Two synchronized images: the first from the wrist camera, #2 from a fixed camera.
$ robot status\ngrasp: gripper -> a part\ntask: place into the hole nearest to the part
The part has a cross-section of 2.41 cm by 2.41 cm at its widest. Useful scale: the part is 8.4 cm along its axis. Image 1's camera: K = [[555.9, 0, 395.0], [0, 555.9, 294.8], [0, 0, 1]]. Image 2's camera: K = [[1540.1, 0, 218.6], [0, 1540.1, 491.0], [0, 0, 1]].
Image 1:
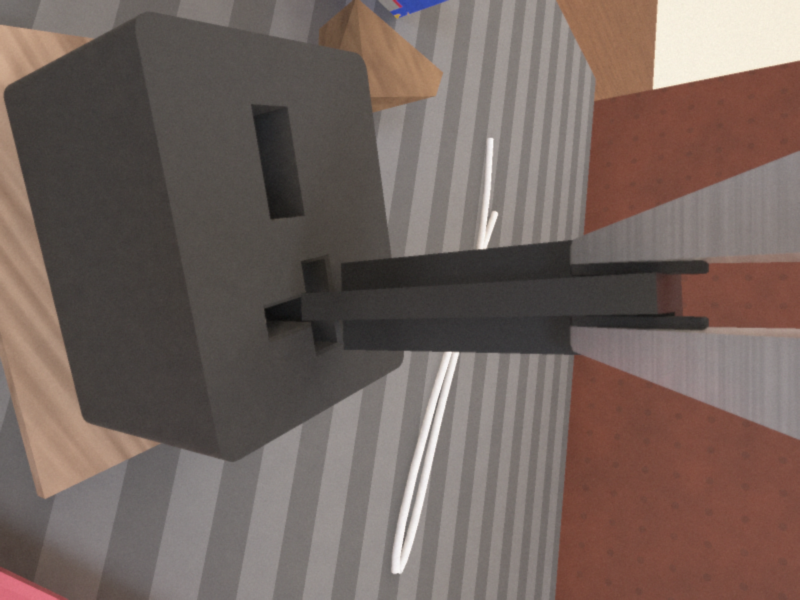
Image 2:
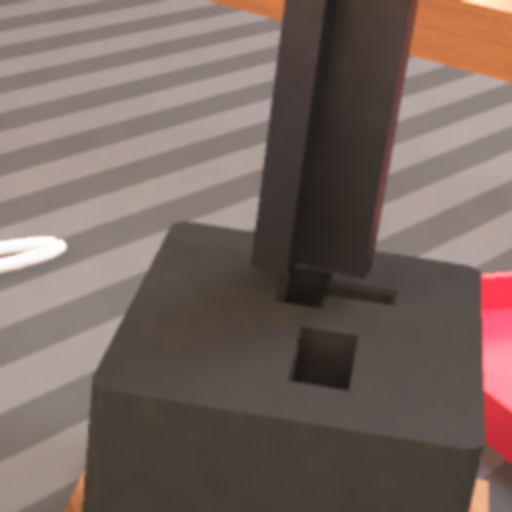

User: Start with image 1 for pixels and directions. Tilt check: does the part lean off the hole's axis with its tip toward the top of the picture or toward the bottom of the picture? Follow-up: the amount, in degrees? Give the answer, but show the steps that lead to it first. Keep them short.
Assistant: Tip at x=333, y=306
50 mm back along its center line: x=502, y=299
If it were straight, that would be at x=504, y=309
The difference has a component of 9.2 px toward the top of the picture
At about 4.55 px/mm, that's 9.2 / 4.55 = 2.0 mm
Its rear end leans asin(2.0 / 50) = 2° that way, so its tip points toward the bottom of the picture
So: down, 2°
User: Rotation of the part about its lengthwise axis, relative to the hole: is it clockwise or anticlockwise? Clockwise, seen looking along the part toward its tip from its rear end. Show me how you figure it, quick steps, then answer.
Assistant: Across its tip, its midline runs from x=332, y=262 to x=335, y=350
Matched to the hole, that would run from x=325, y=263 to x=341, y=348
So it's rolled about 13° clockwise
So: clockwise
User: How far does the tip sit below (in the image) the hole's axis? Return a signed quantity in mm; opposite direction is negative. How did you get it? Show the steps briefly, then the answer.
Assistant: Tip at x=333, y=306, hole at x=303, y=311
Gap along the axis ≈ 5.9 mm
Pushed straight in, it lands at x=317, y=306
Its miss has a component of 5.5 px toward the top of the picture
Scale that way ≈ 3.65 px/mm
Offset = 5.5 / 3.65 = 1.5 mm
So: -1.5
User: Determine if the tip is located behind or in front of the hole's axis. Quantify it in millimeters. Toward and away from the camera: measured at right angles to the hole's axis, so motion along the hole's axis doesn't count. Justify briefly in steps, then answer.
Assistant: Image 1: tip at x=333, y=306, hole at x=303, y=311
Image 2: tip at x=317, y=261, hole at x=338, y=289
Let g be the gap along the axis, d the offset away from image 1's camera, and s the offset downward in image 1
s ≈ -1.5 mm
In image 1 it looks 8.1 mm out along the axis: 0.71 g + 0.71 d = 8.1
In image 2 it looks -5.7 mm across the axis (right is positive): -0.96 d + 0.27 s = -5.7
Solving: g = 5.9 mm, d = 5.5 mm
So: behind, 5.5 mm
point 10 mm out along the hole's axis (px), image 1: x=331, y=312
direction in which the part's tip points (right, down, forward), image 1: [-0.81, 0.04, 0.59]
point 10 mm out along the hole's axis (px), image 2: x=344, y=248
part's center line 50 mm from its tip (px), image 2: x=351, y=43
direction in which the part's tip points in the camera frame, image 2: [-0.11, 0.84, 0.53]
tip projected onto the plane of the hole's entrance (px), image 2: x=313, y=285
